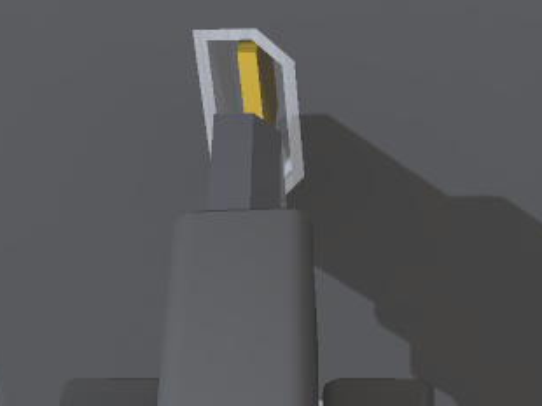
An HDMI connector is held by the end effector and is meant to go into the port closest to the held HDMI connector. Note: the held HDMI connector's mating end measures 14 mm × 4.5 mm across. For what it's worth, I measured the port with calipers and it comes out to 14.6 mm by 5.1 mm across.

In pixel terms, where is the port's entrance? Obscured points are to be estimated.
[252, 121]

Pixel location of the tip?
[253, 177]

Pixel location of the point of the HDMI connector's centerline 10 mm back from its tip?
[249, 293]

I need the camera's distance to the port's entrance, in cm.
9.3 cm

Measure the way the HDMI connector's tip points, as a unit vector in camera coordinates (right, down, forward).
[-0.06, -0.65, 0.76]

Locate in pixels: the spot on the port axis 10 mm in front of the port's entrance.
[237, 215]

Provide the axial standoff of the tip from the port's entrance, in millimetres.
3 mm

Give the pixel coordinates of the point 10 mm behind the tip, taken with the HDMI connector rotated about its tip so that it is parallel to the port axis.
[238, 279]

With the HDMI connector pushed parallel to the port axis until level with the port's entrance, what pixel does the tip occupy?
[257, 147]

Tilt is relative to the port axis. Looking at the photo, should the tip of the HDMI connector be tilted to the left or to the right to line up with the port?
To the right.

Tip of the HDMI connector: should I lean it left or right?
Right.

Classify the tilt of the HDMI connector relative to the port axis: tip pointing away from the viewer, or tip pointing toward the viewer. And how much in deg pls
toward, 8°

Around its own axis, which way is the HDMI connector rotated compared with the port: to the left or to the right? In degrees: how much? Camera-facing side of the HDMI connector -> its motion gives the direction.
right, 2°

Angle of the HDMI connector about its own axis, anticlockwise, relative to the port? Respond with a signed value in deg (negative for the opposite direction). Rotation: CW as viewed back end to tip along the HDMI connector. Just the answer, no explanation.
-2

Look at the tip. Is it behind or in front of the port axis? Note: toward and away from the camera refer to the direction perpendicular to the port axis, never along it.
behind

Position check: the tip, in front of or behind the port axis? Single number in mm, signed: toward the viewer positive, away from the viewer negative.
-2
